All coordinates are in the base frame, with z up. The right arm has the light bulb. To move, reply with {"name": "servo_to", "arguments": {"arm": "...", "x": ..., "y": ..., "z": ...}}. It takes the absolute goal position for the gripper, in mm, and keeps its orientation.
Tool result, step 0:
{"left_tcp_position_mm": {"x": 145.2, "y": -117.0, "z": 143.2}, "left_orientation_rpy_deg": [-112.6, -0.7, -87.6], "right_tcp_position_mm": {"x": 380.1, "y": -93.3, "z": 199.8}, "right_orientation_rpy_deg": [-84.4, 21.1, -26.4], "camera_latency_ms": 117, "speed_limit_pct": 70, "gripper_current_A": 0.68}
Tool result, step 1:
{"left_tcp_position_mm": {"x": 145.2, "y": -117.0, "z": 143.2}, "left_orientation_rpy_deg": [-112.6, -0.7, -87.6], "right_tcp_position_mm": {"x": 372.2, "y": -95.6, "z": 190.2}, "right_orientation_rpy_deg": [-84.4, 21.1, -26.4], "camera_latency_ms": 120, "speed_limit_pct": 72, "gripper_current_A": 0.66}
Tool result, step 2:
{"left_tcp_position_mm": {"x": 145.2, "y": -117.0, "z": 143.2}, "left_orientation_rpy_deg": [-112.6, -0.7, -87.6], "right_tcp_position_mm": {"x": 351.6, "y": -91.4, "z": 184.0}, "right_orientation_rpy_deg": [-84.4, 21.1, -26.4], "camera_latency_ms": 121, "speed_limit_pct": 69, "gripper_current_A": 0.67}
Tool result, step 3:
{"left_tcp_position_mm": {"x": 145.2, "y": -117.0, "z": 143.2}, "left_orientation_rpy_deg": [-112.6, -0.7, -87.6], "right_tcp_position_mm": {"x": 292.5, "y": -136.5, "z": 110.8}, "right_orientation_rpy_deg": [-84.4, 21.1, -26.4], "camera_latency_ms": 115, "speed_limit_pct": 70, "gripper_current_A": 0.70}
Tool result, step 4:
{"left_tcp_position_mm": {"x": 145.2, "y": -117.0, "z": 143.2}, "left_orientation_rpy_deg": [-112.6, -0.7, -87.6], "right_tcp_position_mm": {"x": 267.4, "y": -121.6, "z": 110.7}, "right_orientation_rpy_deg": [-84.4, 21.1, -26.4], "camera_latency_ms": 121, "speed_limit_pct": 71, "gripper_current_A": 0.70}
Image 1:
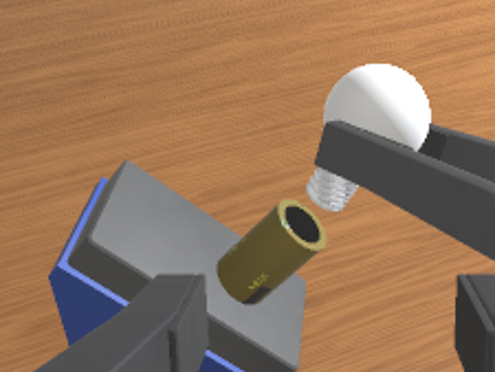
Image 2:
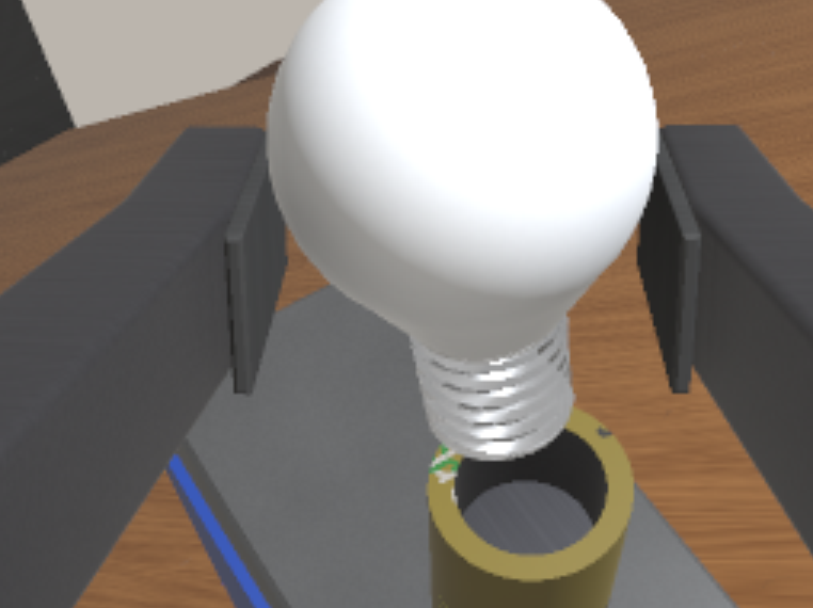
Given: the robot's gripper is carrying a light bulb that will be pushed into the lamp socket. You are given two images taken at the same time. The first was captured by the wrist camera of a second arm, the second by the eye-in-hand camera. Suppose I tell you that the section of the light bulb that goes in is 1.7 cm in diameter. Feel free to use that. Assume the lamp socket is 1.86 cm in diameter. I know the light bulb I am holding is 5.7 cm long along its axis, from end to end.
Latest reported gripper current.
0.70 A
